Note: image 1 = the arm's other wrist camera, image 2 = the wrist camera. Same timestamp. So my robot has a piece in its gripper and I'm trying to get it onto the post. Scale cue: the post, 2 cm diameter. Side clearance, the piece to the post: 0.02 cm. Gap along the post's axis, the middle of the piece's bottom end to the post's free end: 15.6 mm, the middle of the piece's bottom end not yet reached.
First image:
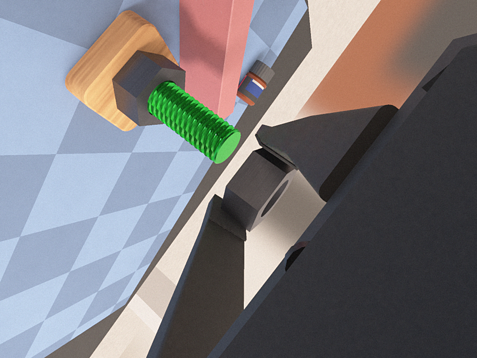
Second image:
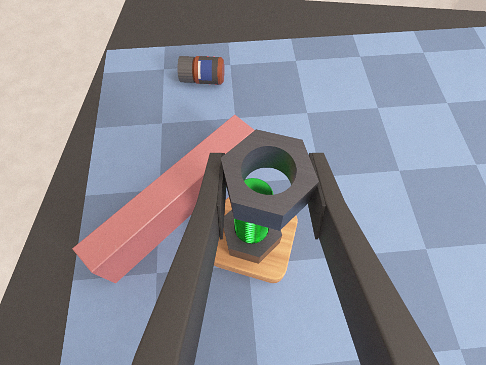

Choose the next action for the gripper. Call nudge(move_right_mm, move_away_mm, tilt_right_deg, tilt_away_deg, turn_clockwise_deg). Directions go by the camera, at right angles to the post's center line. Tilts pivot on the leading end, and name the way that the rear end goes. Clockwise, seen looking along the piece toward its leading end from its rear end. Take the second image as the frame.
nudge(-5.8, 3.3, 1, 0, 0)
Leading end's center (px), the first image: (244, 176)
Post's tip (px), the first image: (228, 147)
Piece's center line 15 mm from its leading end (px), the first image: (271, 195)
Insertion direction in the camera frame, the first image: [-0.77, -0.59, 0.24]
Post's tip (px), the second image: (253, 195)
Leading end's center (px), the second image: (267, 189)
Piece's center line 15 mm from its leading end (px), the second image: (268, 172)
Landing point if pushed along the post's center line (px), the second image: (265, 203)
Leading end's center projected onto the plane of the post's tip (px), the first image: (219, 156)
